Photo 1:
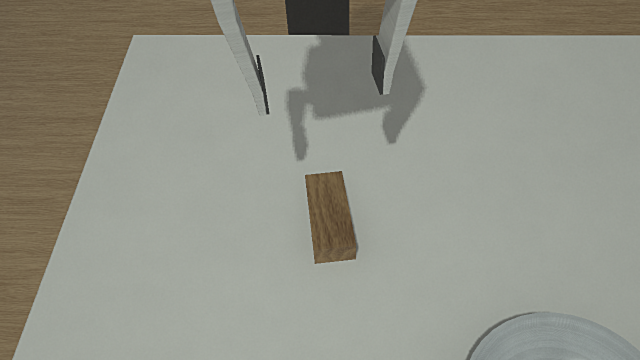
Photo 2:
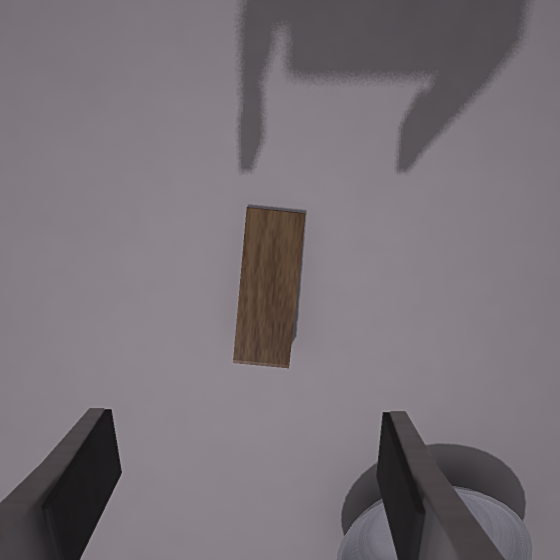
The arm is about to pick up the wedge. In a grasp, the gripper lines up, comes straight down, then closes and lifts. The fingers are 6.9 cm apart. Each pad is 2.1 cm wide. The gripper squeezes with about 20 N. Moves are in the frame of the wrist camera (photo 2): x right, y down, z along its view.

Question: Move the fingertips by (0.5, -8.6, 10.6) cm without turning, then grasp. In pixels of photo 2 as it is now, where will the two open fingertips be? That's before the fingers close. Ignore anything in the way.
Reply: (207, 196) and (340, 196)

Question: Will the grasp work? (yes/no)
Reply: no
